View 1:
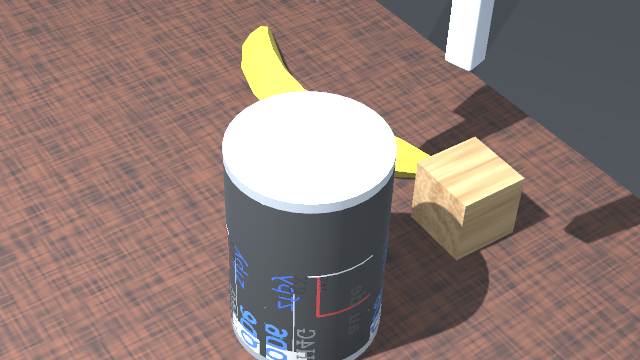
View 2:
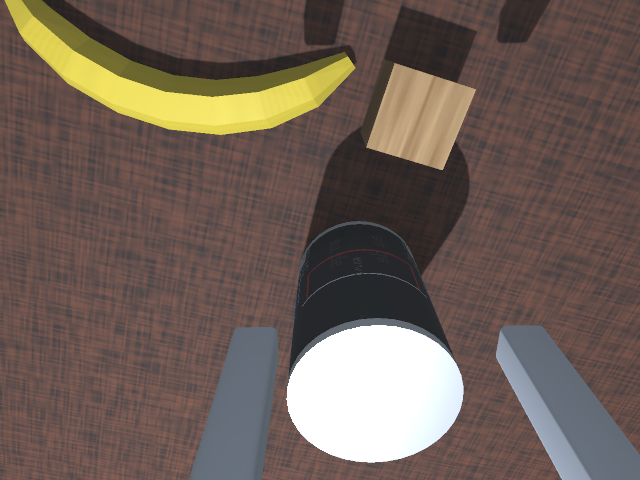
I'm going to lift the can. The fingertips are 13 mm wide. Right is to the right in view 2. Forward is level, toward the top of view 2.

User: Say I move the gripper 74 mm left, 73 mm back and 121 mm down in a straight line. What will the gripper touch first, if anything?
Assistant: The can
